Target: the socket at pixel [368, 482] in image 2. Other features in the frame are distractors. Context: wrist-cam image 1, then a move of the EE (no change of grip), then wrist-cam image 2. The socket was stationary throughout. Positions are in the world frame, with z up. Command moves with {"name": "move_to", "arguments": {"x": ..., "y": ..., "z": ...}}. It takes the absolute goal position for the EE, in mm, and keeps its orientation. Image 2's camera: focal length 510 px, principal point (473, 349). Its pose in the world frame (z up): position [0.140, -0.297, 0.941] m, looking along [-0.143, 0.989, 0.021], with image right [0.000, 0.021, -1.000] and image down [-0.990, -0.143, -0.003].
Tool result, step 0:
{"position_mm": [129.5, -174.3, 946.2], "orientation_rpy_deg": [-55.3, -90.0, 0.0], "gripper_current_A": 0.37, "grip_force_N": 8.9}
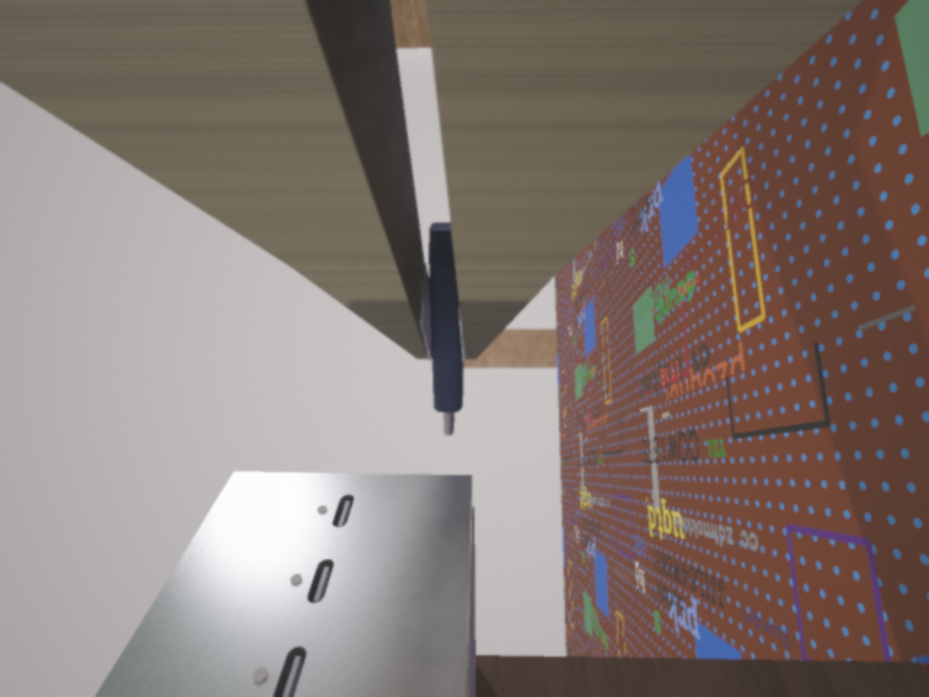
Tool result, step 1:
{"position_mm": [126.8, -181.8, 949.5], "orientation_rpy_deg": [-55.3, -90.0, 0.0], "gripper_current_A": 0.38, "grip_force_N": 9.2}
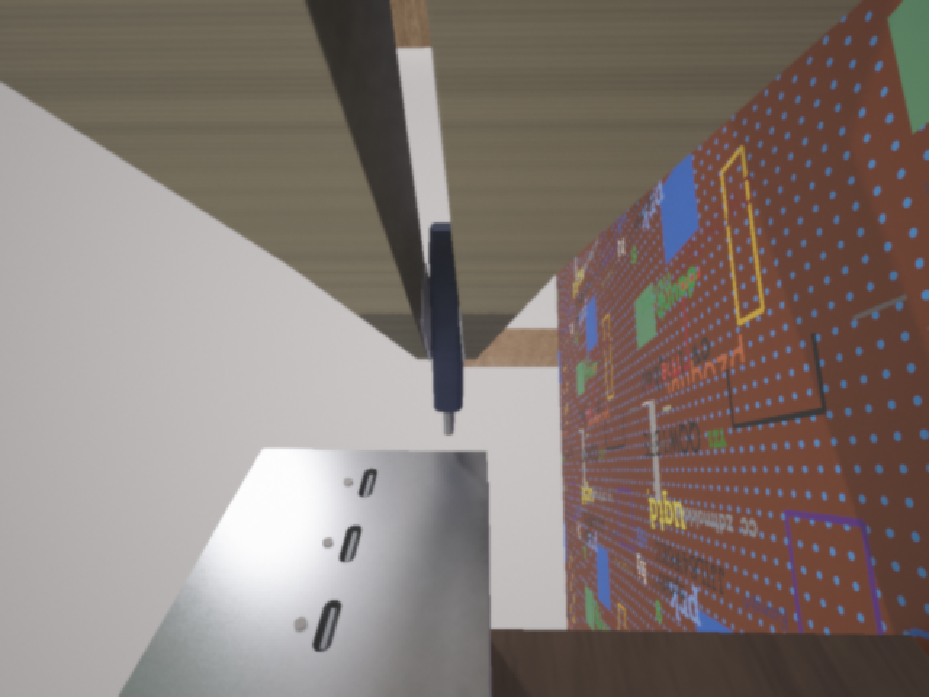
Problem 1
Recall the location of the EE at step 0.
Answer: [129.5, -174.3, 946.2]
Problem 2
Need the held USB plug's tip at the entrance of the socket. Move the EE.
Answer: {"name": "move_to", "arguments": {"x": 119.8, "y": -199.6, "z": 965.8}}
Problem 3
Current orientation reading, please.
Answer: [-55.3, -90.0, 0.0]
